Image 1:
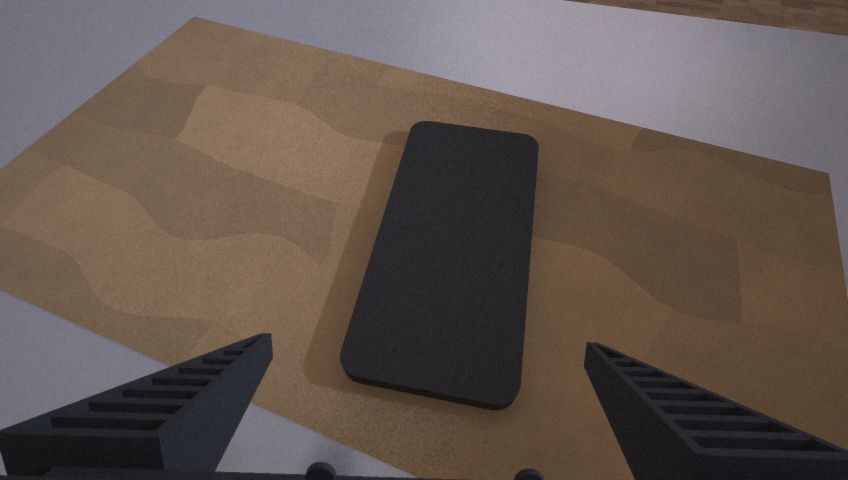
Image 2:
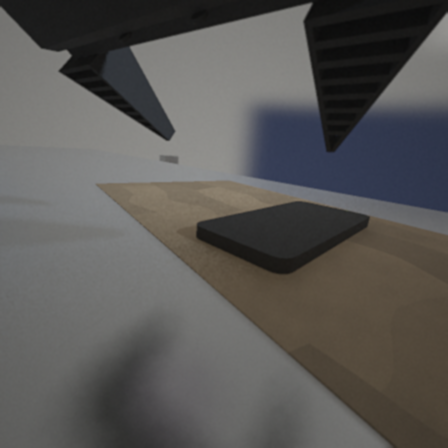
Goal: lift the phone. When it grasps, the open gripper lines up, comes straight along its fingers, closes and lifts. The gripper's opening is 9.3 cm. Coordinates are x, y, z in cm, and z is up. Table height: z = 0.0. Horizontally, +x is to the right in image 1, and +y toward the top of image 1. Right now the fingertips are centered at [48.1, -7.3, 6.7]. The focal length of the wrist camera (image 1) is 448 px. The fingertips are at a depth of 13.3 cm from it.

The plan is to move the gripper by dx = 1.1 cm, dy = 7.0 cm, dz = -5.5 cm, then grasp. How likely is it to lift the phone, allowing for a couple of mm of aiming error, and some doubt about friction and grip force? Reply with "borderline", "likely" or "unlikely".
unlikely

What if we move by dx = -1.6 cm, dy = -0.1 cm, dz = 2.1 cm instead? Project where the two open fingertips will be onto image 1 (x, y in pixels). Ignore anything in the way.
[186, 320] and [547, 330]

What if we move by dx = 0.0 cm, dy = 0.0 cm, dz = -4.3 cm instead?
[303, 387] and [550, 395]
